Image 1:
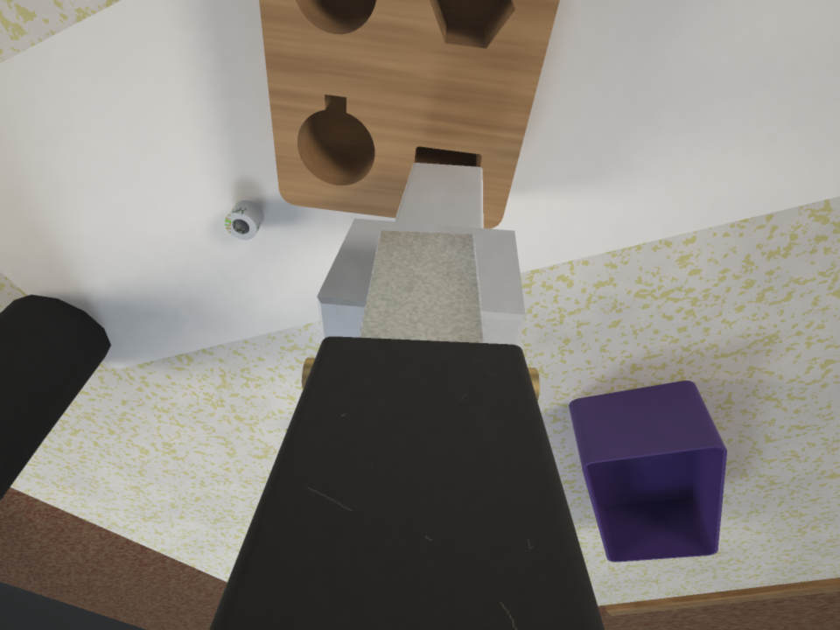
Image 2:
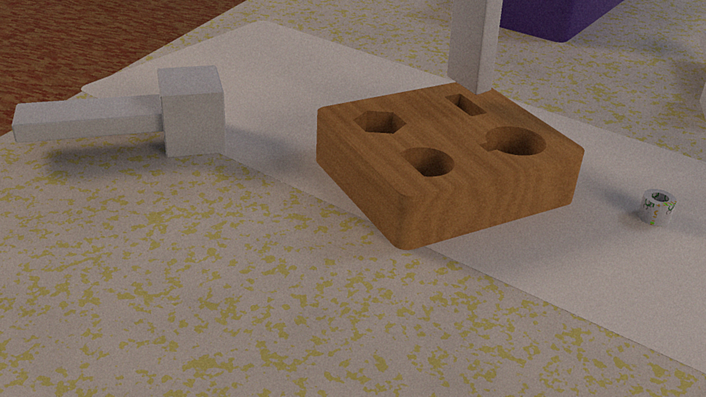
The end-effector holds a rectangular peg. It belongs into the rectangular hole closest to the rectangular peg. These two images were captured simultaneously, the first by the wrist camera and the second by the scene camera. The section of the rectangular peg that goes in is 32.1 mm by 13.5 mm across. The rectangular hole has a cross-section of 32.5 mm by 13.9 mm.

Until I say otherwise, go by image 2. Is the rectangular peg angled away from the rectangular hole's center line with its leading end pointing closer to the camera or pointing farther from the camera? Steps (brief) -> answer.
If it were straight, the rectangular peg would be seen about 66° from end-on
It's seen about 61° from end-on
Its tail end leans 66 - 61 = 5° closer to the camera, so its leading end points farther from the camera
Answer: farther
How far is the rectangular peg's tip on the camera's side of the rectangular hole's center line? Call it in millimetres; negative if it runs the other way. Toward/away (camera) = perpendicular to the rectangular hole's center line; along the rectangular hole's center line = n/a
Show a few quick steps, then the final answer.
Image 2: leading end at [468, 83], rectangular hole at [465, 104]
Image 1: leading end at [446, 178], rectangular hole at [447, 163]
Let g be the gap along the axis, d the offset away from image 2's camera, and s the offset to the right in image 2
s ≈ -0.1 mm
In image 2 it looks 14.1 mm out along the axis: 0.91 g + 0.42 d = 14.1
In image 1 it looks 0.1 mm across the axis (right is positive): 0.71 d - 0.7 s = 0.1
Solving: g = 15.5 mm, d = 0.0 mm
Answer: 0.0
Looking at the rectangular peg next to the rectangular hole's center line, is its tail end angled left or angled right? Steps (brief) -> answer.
Leading end at [468, 83]
50 mm back along its center line: [476, 12]
If it were straight, that would be at [479, 10]
The difference has a component of 2.6 px left
At about 1.6 px/mm, that's 2.6 / 1.6 = 1.6 mm
Its tail end leans asin(1.6 / 50) = 2° that way, so its leading end points right
Answer: left
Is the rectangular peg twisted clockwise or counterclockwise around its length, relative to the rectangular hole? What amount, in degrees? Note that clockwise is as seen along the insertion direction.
counterclockwise, 5°
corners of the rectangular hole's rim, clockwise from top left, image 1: [415, 145], [482, 154], [477, 181], [413, 172]
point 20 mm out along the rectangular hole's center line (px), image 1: [446, 182]
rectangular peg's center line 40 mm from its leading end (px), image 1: [441, 215]
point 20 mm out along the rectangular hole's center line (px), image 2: [469, 77]
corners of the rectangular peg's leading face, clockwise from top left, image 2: [448, 76], [461, 72], [489, 90], [476, 95]
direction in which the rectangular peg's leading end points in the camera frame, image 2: [0.00, 0.79, 0.62]
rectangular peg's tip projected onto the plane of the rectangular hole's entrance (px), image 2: [465, 104]
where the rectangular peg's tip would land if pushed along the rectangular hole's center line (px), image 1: [447, 163]
